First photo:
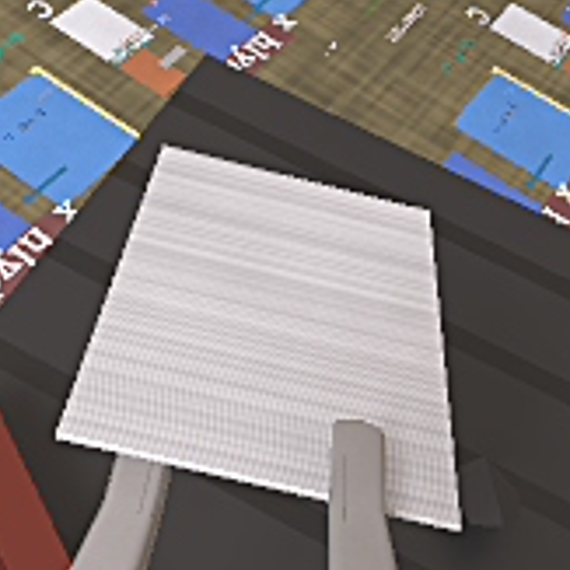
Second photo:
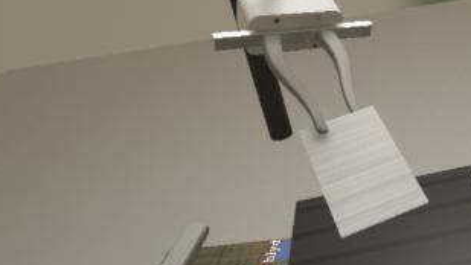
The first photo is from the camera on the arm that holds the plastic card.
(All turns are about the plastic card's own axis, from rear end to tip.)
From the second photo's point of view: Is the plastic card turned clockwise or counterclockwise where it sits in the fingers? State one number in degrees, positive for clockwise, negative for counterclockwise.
-13

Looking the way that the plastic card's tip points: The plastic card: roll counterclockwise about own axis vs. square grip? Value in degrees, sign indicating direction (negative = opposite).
-13

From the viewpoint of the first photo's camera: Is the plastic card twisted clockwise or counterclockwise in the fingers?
Clockwise
